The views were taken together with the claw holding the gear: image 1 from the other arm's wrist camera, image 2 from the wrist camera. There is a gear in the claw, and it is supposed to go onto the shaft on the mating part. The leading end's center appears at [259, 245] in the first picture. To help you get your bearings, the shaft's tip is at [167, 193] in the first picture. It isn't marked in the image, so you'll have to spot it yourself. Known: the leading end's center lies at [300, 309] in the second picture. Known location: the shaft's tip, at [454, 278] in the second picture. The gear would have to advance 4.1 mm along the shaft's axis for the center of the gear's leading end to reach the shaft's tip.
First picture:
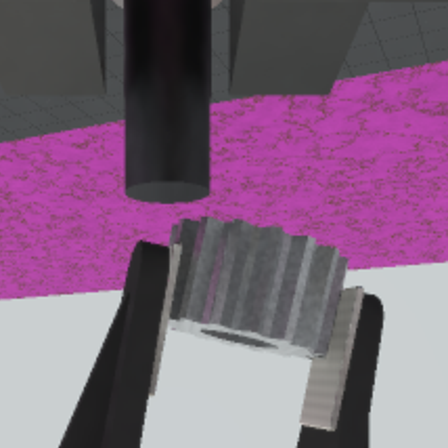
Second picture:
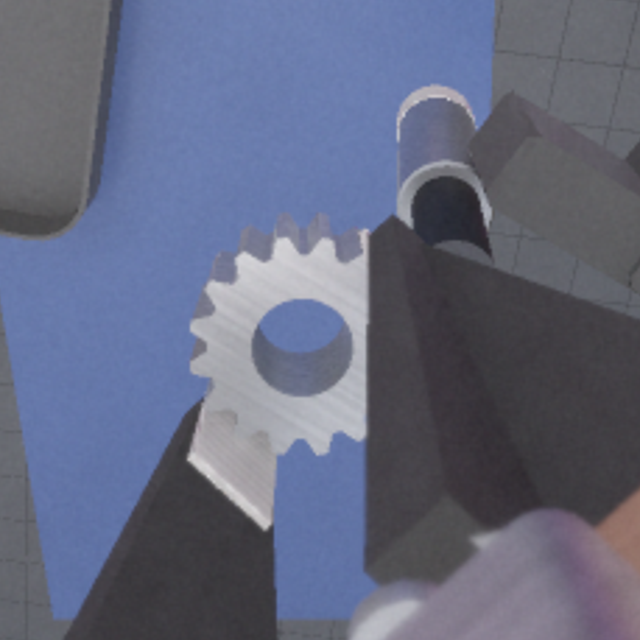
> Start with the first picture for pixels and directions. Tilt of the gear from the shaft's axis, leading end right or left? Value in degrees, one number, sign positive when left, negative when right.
-12.6

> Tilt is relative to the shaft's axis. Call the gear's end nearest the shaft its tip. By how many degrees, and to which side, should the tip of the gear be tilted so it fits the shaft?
12.6° to the left

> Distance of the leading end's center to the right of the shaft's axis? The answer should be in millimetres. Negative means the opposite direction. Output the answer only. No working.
+14.0

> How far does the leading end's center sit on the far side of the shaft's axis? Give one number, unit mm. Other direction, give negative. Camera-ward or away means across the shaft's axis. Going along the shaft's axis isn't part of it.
+17.7
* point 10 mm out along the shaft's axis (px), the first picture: [167, 265]
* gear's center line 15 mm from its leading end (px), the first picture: [239, 336]
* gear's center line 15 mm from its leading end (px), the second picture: [302, 346]
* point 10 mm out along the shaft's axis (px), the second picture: [458, 312]
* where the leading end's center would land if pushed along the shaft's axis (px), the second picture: [303, 296]
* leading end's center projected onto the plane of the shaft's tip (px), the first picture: [260, 219]

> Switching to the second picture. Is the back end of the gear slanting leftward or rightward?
It slants rightward.

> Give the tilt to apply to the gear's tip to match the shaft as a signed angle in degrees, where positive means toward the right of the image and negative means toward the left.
+6.7°
